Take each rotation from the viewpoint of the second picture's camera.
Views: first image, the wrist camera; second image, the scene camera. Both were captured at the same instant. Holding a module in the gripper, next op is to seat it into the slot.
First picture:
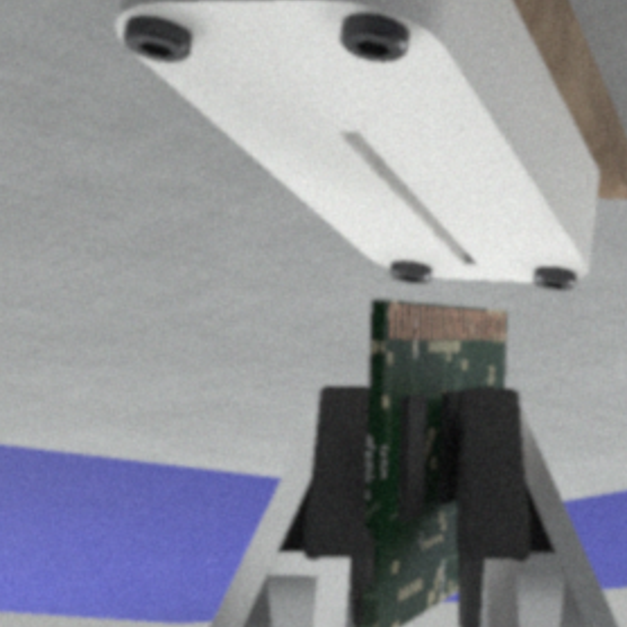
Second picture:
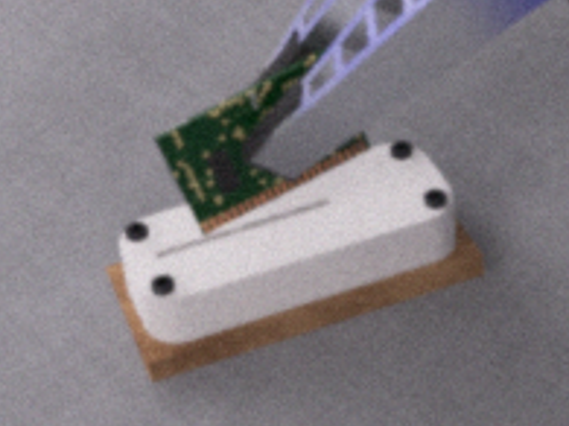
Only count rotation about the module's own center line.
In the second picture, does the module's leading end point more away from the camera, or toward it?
Away
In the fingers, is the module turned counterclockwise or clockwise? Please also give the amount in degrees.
Counterclockwise, 19°
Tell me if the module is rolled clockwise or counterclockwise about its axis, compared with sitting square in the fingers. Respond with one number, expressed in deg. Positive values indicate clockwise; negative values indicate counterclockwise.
-19
